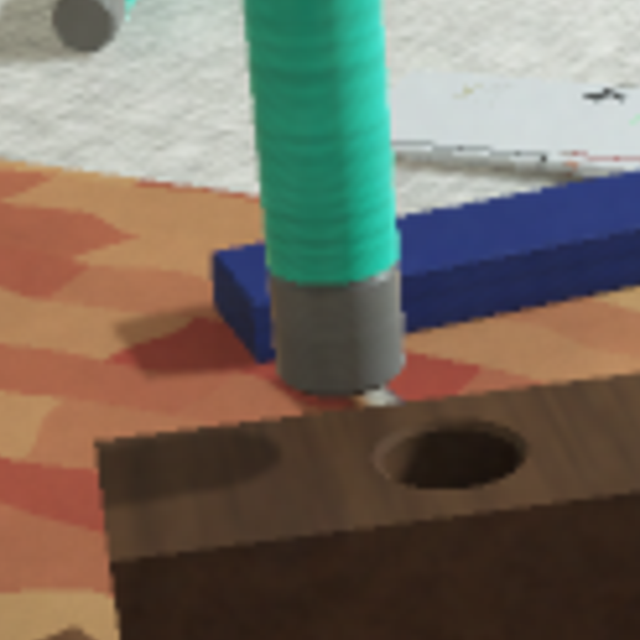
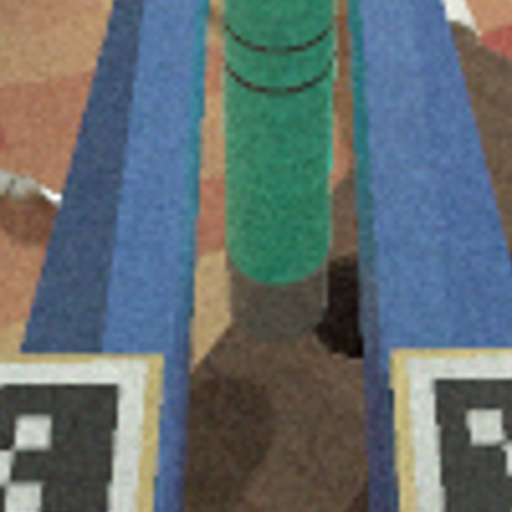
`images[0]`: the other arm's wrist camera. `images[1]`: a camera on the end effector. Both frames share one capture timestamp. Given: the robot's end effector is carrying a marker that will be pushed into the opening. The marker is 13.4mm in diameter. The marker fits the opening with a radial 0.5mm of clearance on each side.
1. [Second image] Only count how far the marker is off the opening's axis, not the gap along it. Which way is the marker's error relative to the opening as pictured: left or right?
Left
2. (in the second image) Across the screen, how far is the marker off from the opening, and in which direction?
11.1 mm to the left
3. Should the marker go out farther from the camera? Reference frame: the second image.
Yes
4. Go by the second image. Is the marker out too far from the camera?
No
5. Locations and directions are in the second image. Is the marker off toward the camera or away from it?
toward
